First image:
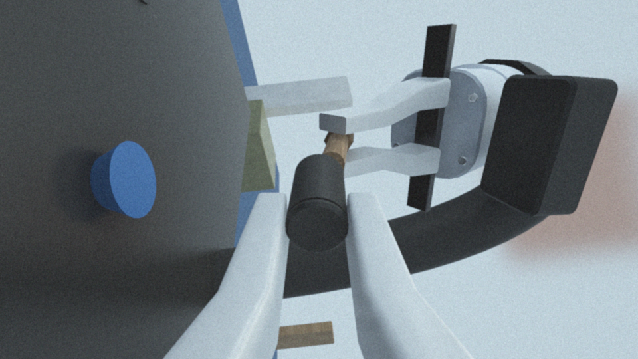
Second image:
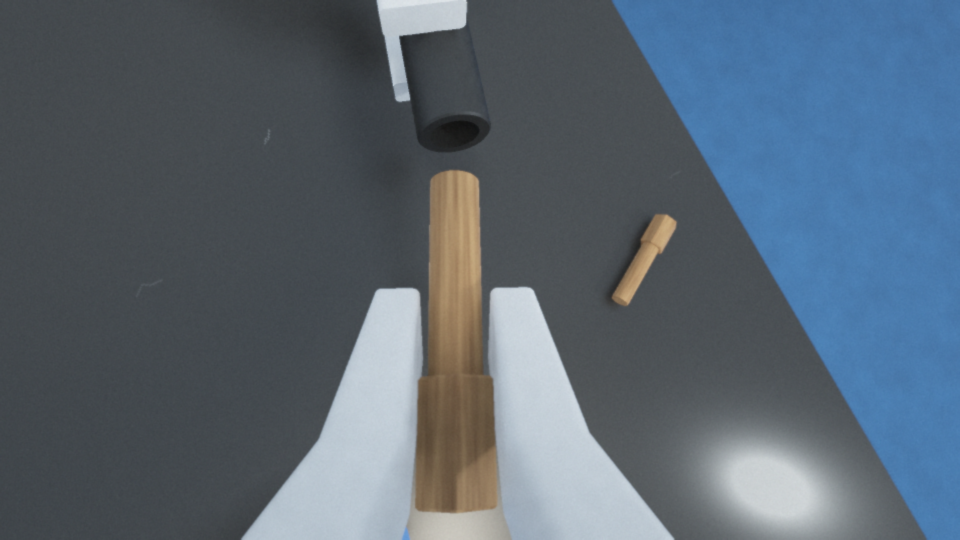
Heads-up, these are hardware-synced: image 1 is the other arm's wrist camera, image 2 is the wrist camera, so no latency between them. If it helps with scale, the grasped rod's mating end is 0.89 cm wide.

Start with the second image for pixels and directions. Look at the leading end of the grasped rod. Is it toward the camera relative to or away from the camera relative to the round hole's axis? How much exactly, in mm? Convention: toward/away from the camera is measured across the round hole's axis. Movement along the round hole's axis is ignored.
4.2 mm toward
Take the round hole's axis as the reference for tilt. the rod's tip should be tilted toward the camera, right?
yes
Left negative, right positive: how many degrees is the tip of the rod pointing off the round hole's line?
9°
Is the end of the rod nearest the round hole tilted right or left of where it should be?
right
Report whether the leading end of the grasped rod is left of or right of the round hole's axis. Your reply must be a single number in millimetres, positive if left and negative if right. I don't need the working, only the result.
1.9
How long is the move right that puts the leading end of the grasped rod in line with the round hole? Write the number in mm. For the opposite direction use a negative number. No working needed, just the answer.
1.9
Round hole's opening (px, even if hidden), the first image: (319, 175)
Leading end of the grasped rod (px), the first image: (331, 164)
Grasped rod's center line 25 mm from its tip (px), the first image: (336, 147)
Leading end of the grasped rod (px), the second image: (454, 183)
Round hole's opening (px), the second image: (454, 134)
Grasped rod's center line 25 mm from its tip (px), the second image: (455, 314)
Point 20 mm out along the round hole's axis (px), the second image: (473, 228)
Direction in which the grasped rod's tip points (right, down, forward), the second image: [-0.02, -0.94, 0.33]
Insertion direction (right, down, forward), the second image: [-0.19, -0.96, 0.23]
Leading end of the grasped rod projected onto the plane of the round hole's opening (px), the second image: (443, 125)
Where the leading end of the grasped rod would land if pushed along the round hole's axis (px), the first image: (332, 182)
